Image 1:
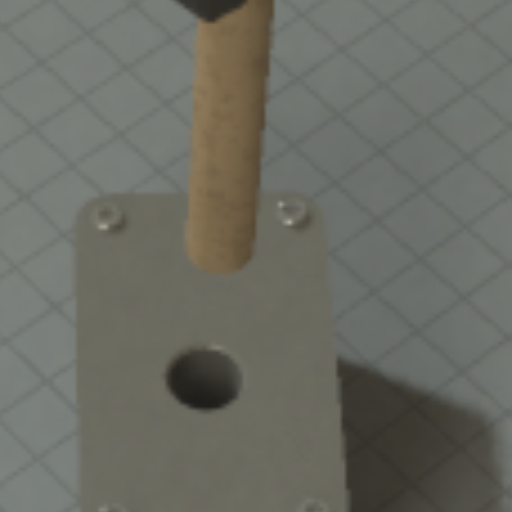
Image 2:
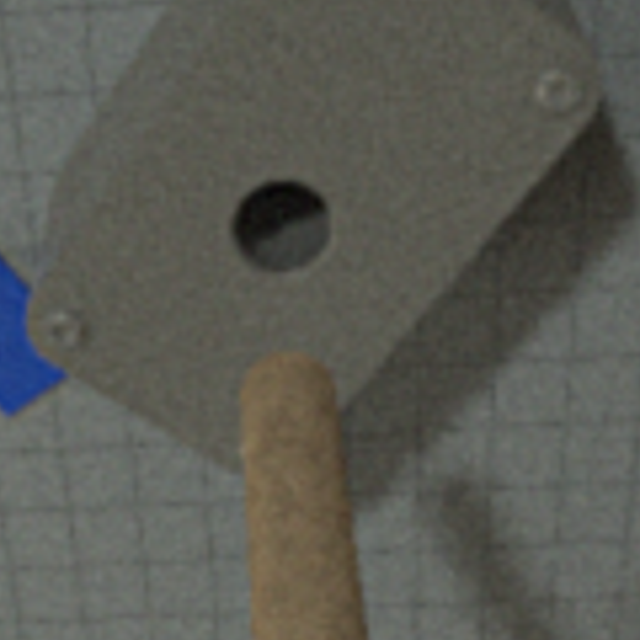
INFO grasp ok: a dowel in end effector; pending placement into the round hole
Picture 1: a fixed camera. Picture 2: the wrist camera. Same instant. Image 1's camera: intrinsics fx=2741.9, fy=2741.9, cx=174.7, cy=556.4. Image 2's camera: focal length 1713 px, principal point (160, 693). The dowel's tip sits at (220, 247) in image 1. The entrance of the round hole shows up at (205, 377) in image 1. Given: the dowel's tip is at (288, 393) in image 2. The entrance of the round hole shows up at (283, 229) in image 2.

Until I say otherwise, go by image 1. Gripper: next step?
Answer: Move the dowel 1 mm left and 2 mm to the far side. Then push it straight in.
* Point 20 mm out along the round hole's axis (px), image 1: (208, 302)
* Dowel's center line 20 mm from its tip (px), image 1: (225, 158)
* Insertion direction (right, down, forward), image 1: [-0.01, 0.51, 0.86]
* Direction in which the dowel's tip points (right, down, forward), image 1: [-0.03, 0.53, 0.85]
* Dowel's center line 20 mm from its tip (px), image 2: (297, 494)
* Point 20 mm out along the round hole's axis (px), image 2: (286, 304)
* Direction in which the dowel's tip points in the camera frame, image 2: [0.01, -0.63, 0.78]
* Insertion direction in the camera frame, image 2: [0.04, -0.63, 0.77]
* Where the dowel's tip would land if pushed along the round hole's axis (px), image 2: (282, 246)
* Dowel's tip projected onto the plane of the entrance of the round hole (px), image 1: (214, 386)
